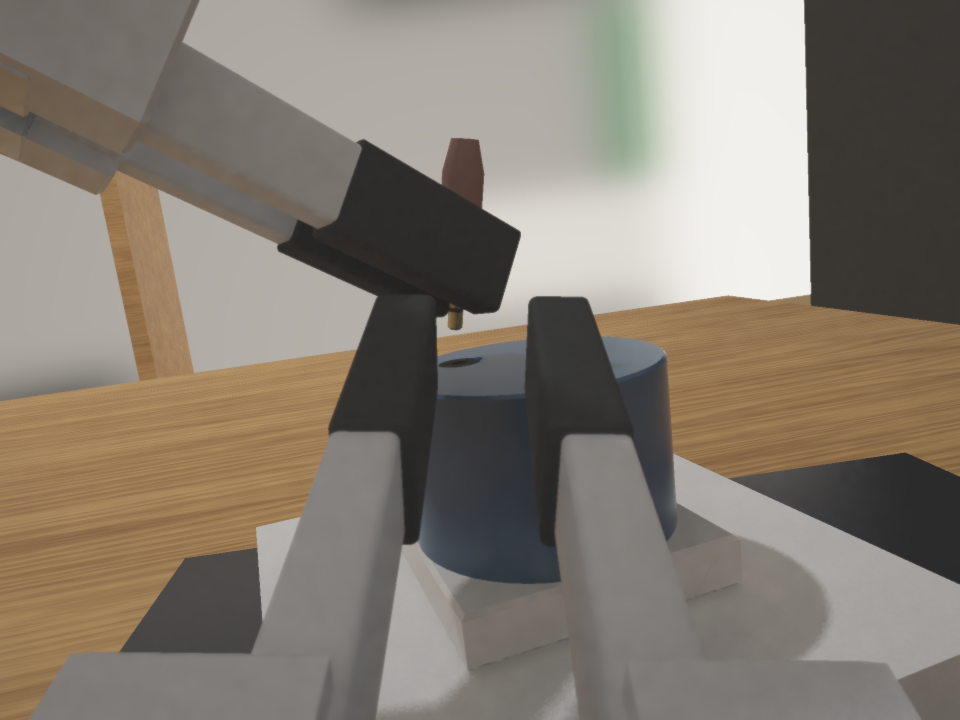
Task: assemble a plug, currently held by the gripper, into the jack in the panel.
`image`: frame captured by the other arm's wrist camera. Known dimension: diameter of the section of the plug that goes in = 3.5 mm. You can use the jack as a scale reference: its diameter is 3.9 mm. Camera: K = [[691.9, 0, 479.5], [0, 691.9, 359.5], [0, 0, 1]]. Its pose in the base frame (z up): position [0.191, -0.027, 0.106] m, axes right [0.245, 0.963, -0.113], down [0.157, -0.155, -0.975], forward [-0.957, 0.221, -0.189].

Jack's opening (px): (459, 362)
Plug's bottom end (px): (454, 329)
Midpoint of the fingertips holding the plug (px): (471, 277)
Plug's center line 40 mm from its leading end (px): (464, 148)
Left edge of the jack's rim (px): (450, 363)
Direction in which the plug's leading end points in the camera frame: [-0.06, 0.97, 0.25]
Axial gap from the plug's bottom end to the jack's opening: 8.0 mm
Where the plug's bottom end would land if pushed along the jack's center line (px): (459, 362)
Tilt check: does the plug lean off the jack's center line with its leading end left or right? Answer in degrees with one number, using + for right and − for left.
-10
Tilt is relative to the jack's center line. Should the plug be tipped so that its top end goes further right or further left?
left
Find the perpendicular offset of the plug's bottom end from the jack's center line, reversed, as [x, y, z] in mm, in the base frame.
[0.0, 0.1, 0.0]
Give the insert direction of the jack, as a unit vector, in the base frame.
[0.00, 0.00, -1.00]
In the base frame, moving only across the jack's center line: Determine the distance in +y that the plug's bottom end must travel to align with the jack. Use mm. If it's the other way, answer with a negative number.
+0.1
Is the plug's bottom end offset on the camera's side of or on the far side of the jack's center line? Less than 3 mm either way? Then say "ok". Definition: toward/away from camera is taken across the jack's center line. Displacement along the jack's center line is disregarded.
ok
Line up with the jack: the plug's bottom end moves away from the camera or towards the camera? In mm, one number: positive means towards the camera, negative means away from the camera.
0.0
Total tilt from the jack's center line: 11 degrees
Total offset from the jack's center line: 0.1 mm
